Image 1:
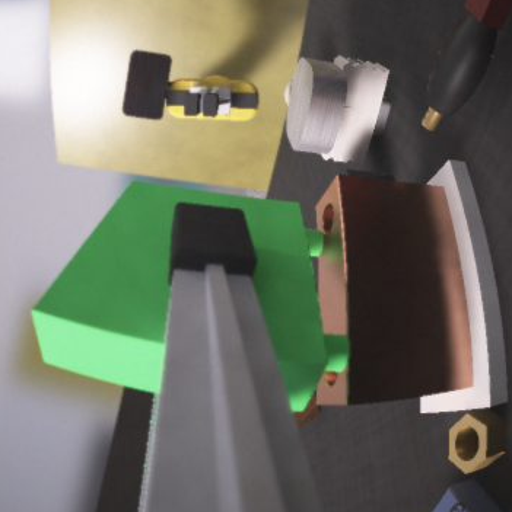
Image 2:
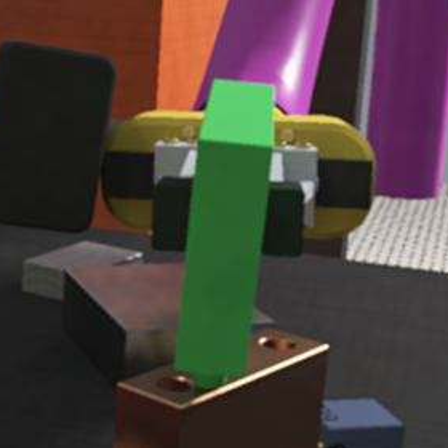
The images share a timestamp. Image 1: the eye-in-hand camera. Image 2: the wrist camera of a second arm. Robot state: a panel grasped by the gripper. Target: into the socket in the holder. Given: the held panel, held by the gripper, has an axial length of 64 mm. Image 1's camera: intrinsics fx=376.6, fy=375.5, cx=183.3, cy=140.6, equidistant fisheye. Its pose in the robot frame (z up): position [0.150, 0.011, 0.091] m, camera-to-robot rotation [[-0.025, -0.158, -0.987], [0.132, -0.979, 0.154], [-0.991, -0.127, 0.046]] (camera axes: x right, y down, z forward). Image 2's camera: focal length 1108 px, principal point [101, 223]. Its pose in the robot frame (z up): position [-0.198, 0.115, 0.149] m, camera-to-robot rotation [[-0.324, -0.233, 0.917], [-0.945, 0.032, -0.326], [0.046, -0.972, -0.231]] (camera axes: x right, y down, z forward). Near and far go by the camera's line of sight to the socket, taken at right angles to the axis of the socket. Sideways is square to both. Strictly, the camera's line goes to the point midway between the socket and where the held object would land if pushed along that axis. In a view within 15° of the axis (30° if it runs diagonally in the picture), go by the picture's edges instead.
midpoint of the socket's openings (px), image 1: [331, 289]
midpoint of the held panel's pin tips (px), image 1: [331, 289]
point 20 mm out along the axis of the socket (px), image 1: [263, 285]
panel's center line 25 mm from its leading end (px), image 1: [238, 279]
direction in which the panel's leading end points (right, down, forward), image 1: [0.98, 0.12, -0.15]
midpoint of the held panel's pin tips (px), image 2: [213, 344]
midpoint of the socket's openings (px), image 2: [229, 362]
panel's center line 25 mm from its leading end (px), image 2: [223, 256]
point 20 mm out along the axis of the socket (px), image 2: [235, 289]
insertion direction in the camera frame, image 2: [-0.05, 0.97, 0.23]
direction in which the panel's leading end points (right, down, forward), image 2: [-0.07, 0.94, 0.33]
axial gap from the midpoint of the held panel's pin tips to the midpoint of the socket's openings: 2.8 mm
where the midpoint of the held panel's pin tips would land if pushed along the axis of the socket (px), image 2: [212, 354]
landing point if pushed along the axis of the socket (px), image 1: [341, 289]
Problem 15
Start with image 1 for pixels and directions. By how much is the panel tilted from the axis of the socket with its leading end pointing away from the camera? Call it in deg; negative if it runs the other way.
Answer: -5.9
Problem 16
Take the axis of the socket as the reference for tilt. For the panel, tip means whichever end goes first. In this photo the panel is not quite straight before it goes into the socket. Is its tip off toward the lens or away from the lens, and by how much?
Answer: Toward the lens, 5.9°
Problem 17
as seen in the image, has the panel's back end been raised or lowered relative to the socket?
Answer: it's been raised.
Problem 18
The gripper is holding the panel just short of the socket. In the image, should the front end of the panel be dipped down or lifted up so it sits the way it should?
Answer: up
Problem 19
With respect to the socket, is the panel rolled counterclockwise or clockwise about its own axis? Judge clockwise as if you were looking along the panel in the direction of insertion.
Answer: counterclockwise
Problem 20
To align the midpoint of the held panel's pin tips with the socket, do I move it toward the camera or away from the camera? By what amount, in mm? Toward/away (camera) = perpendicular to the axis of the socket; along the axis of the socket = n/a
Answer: 7.1 mm away
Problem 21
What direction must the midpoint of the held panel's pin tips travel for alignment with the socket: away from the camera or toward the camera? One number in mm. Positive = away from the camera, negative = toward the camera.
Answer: 7.1
